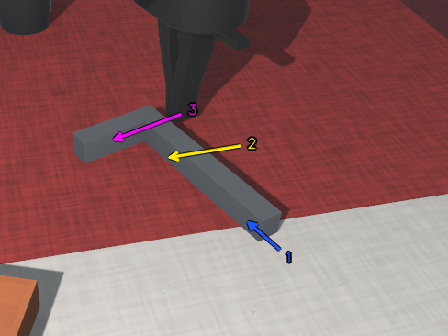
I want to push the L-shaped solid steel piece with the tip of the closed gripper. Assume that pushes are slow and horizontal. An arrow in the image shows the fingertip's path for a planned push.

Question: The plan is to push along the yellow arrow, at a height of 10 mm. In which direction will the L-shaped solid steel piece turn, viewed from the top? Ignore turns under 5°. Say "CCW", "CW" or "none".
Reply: none
